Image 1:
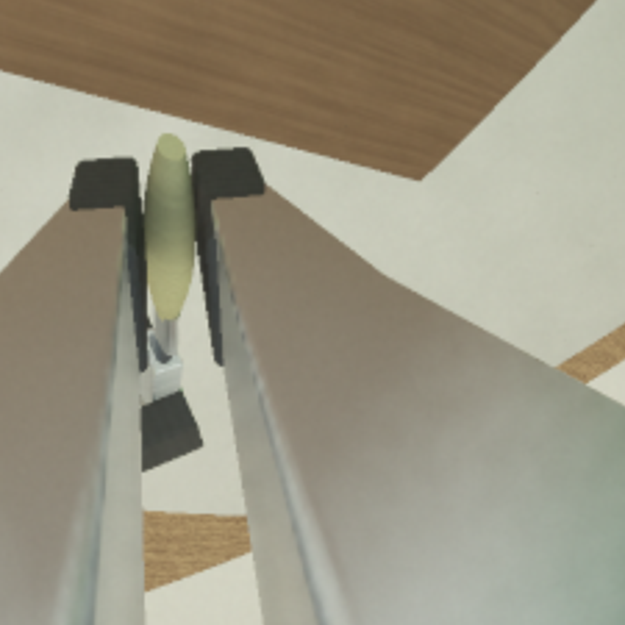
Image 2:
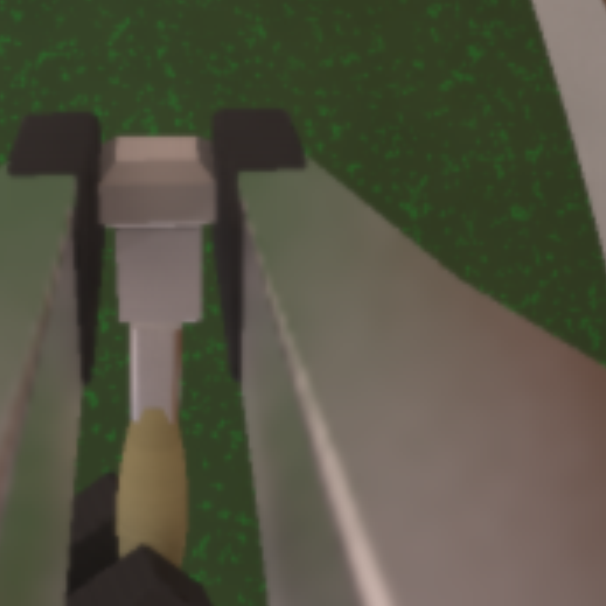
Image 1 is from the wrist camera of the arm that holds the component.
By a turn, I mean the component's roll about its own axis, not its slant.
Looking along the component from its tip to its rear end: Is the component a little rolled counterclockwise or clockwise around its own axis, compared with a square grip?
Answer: clockwise

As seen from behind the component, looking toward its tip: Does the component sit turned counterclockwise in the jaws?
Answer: yes

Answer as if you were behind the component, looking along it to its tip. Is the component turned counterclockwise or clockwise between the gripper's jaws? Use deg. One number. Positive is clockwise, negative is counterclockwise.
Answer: -23

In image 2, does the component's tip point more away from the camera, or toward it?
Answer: toward
